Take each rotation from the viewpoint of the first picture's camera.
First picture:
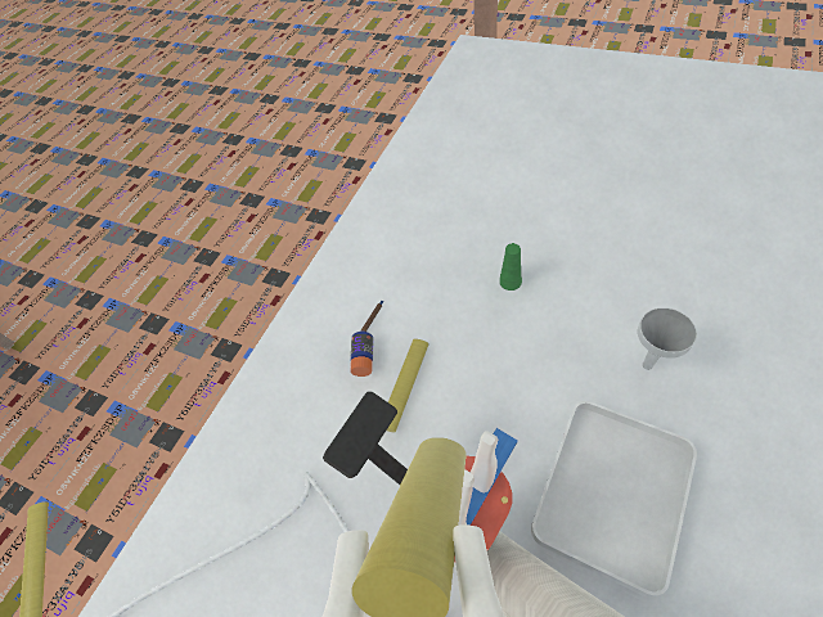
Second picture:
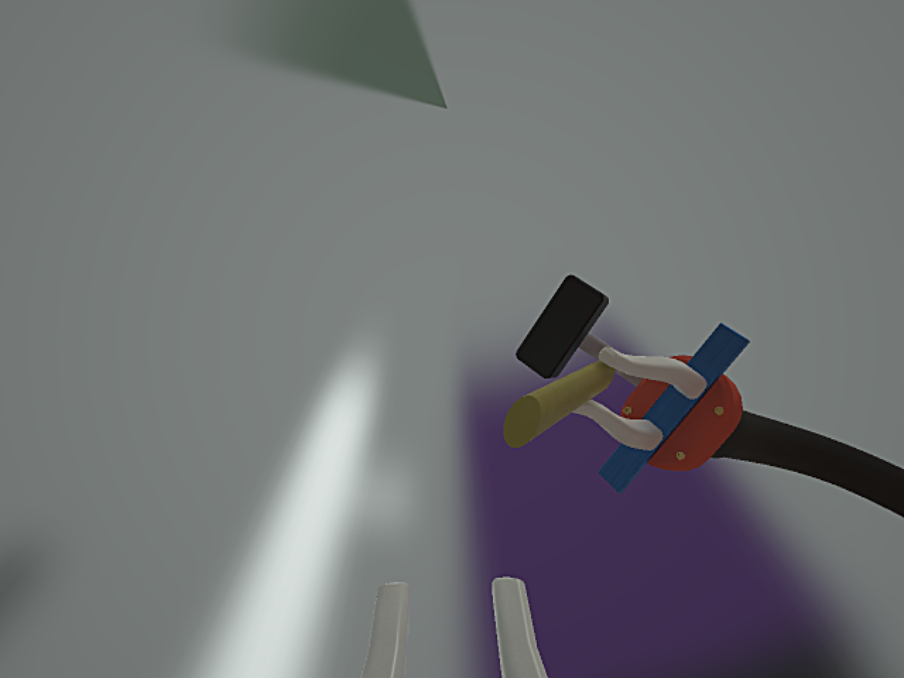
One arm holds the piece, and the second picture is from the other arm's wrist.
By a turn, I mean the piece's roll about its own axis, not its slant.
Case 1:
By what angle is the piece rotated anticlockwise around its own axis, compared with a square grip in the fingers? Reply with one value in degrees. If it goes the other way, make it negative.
-9.5
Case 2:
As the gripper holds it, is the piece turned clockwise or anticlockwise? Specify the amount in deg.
9.5° clockwise
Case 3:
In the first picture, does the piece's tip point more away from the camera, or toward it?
away
